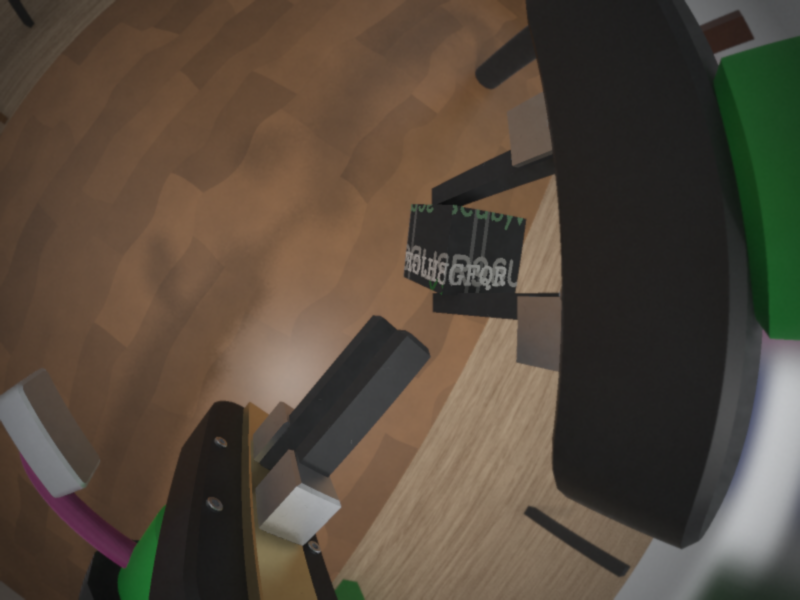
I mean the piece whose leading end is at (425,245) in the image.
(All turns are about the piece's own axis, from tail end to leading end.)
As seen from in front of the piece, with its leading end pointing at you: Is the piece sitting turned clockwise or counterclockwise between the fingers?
clockwise
